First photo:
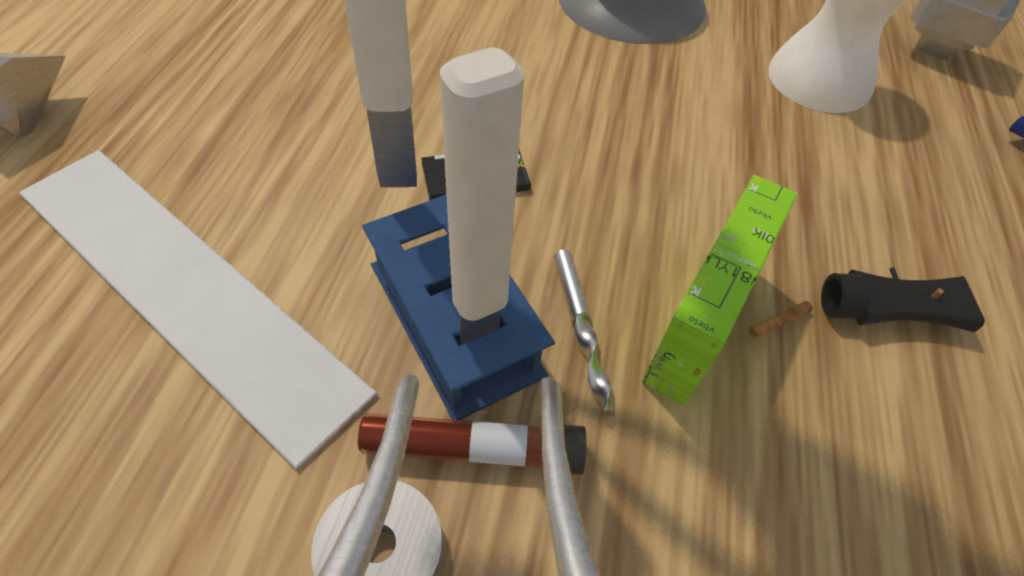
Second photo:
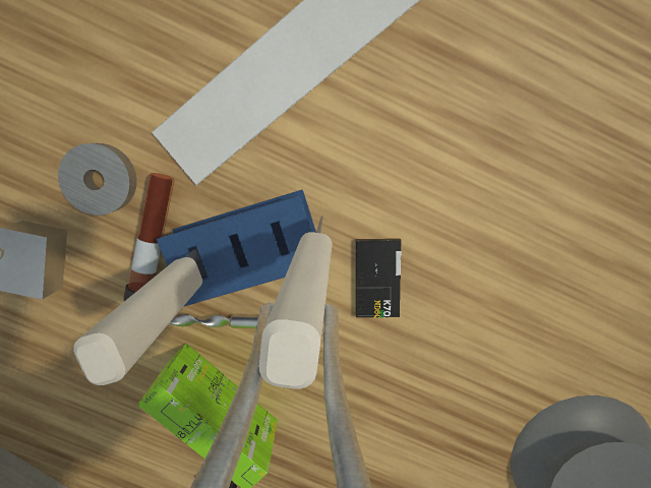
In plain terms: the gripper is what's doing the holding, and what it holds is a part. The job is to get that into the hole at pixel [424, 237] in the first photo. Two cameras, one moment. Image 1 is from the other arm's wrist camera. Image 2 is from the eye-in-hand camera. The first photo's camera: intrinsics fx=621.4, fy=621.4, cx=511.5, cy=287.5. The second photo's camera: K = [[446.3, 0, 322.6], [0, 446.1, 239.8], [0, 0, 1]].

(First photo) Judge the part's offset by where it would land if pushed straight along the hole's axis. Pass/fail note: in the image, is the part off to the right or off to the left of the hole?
Off to the left

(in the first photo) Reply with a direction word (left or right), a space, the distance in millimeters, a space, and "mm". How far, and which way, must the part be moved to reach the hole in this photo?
right 7.4 mm

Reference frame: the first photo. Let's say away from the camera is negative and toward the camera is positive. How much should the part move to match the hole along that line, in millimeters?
+21.5 mm

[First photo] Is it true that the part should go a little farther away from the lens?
No

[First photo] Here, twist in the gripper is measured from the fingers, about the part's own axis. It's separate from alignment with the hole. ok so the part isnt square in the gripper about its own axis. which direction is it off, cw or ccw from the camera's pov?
cw

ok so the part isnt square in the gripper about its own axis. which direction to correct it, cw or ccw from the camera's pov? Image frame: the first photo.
ccw

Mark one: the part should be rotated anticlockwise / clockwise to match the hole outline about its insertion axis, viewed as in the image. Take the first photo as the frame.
anticlockwise

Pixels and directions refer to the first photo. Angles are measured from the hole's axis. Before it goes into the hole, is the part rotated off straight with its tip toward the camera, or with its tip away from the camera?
It's rotated with its tip away from the camera.

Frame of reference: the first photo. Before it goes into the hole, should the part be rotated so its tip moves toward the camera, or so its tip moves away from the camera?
It should be rotated so its tip moves toward the camera.

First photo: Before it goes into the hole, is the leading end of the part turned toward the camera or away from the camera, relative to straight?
away
